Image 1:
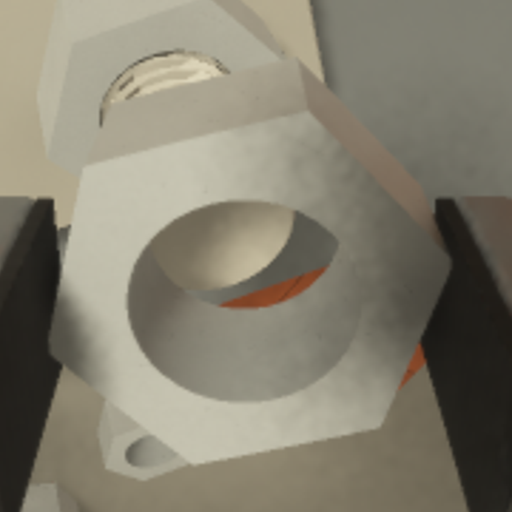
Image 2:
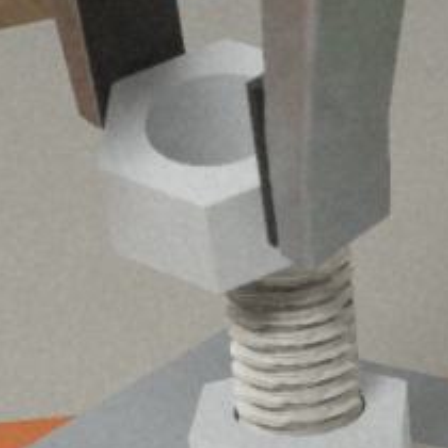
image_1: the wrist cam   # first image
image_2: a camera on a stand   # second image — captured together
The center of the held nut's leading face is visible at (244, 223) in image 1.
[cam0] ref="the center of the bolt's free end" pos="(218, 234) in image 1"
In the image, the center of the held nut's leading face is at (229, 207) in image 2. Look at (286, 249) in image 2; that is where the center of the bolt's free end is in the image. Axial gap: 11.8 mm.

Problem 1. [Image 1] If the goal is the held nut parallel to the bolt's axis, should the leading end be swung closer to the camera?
yes

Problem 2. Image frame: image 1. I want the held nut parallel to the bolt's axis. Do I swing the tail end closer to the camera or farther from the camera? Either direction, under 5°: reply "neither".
farther

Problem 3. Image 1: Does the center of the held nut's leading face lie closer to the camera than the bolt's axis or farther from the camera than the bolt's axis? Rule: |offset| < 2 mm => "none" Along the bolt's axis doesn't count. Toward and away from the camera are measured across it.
closer

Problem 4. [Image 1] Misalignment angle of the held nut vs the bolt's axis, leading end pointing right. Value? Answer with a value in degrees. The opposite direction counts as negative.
10.1
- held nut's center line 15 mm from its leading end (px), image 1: (244, 282)
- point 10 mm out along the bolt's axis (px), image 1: (237, 282)
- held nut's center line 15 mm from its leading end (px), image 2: (219, 143)
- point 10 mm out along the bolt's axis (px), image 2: (281, 198)
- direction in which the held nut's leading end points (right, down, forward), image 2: [0.19, 0.73, 0.66]
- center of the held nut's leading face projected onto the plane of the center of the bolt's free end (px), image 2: (235, 268)
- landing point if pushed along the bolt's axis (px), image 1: (220, 167)

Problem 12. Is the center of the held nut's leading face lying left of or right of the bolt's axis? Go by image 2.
left

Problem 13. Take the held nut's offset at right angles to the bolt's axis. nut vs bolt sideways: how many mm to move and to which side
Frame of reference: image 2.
9.4 mm, right

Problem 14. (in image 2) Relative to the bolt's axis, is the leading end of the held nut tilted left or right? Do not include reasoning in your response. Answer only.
right

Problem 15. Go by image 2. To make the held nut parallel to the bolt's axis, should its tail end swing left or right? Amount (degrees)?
2.4° right

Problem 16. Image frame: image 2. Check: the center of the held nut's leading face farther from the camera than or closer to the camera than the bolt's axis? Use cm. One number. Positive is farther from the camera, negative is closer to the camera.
-0.72

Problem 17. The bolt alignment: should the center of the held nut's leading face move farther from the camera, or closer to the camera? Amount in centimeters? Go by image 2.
0.72 cm farther
